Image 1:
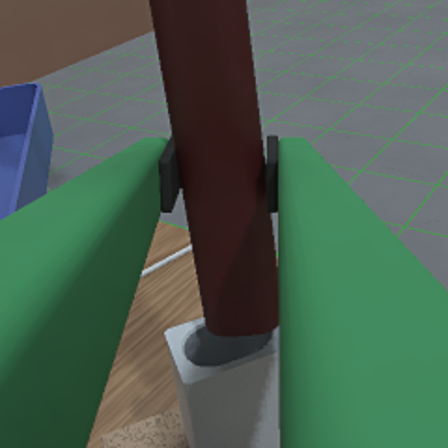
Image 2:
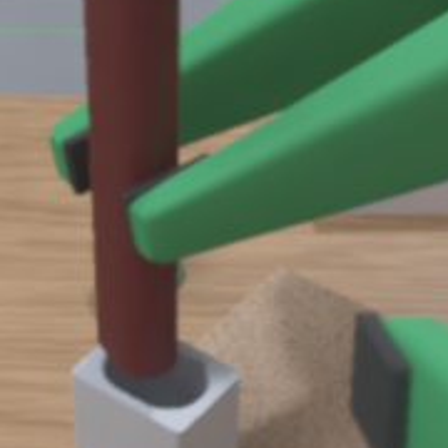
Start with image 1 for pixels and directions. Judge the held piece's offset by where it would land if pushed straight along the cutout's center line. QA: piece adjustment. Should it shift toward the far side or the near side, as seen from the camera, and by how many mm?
Near side, 1 mm
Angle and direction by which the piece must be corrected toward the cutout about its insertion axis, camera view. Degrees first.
23° counterclockwise
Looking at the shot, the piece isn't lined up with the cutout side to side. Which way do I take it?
Left
